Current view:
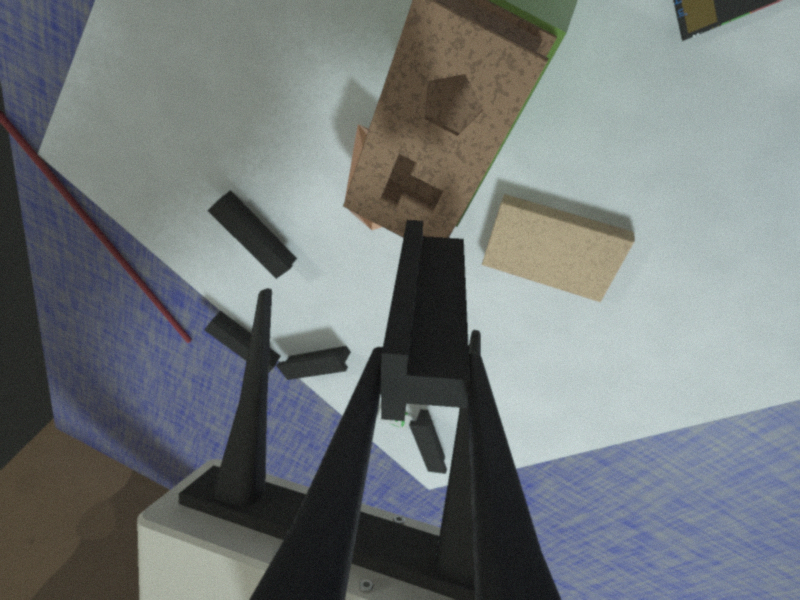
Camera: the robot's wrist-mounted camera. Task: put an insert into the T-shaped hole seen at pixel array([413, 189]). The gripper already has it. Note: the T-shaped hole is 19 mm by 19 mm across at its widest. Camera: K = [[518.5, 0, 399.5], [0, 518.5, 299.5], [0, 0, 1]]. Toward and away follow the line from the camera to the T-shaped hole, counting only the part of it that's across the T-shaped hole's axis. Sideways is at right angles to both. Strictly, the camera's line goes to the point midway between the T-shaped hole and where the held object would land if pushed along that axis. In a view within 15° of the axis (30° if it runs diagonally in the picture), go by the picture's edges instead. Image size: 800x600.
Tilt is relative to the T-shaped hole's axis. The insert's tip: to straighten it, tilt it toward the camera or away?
Toward, by 14°.
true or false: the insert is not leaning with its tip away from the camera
false
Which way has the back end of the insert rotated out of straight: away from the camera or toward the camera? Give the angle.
Toward the camera, 14°
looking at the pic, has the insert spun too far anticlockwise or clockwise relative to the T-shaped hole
anticlockwise
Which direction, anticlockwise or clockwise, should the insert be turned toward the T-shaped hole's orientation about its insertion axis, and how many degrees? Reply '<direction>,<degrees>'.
clockwise,21
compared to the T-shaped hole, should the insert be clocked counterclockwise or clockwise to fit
clockwise
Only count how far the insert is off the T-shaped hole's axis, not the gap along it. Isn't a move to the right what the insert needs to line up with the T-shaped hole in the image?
No
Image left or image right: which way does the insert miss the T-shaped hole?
Image right
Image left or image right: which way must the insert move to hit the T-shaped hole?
Image left
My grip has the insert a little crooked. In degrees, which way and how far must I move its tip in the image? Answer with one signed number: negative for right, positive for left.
-9°
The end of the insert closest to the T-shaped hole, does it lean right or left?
It leans left.
